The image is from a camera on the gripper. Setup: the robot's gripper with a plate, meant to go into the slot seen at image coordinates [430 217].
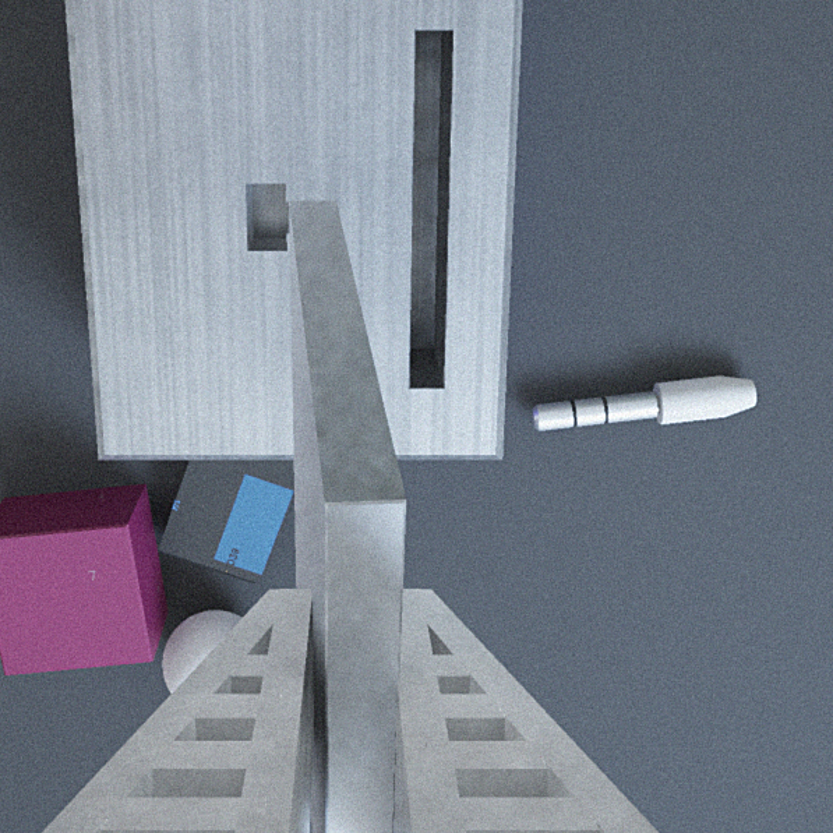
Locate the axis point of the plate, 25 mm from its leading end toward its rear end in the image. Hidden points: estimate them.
(325, 517)
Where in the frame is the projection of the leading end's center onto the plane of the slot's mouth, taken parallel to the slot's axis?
(323, 324)
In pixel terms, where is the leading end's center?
(314, 420)
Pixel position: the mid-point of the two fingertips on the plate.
(350, 657)
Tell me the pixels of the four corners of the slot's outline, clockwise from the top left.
(415, 29), (453, 29), (444, 388), (409, 388)
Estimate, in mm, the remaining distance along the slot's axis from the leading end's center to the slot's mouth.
Hard to tell when looking along the axis: probably 42 to 65 mm. A look from the side would help.
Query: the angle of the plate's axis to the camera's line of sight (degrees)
29
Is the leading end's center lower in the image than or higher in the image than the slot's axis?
Lower
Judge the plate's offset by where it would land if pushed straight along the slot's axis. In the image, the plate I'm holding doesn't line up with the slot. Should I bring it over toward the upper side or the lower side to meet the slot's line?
upper
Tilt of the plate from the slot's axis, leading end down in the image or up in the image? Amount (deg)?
10 deg up
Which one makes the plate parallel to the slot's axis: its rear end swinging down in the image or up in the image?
Up
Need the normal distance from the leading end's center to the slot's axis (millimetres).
28.1
